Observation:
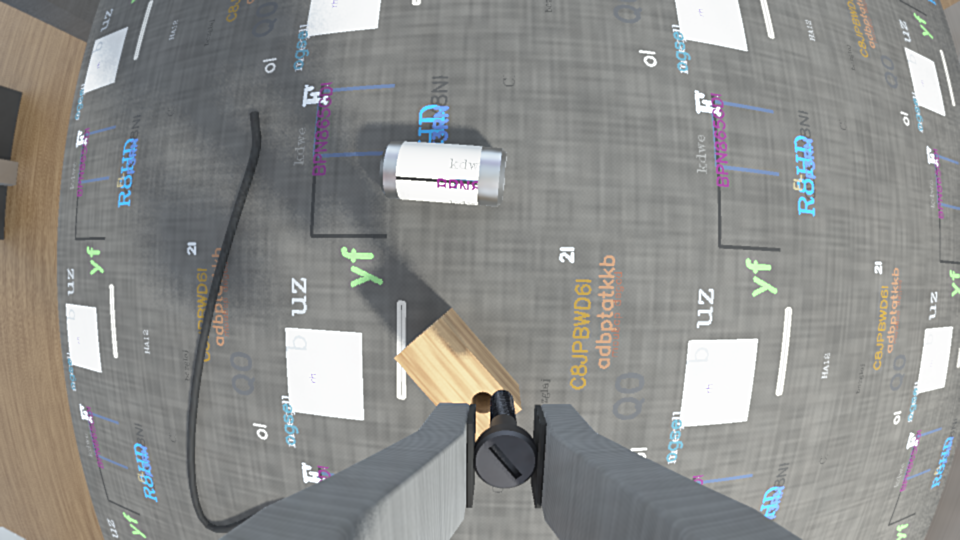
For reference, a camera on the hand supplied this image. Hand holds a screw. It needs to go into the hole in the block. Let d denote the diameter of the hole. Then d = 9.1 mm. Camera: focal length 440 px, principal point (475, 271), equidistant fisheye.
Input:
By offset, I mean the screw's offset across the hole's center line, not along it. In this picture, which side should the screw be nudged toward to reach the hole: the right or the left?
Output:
It should be nudged toward the left.
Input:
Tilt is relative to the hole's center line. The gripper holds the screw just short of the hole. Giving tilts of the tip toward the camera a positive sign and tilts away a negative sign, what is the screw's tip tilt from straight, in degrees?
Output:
-2°
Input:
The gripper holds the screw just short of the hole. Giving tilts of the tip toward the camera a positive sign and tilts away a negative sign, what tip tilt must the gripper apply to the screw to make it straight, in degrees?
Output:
+2°
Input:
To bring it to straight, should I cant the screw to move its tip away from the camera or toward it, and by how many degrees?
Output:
Tip toward the camera, 2°
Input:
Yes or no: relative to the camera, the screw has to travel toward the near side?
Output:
No
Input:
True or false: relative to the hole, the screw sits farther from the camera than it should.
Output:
False
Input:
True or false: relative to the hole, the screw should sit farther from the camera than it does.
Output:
True
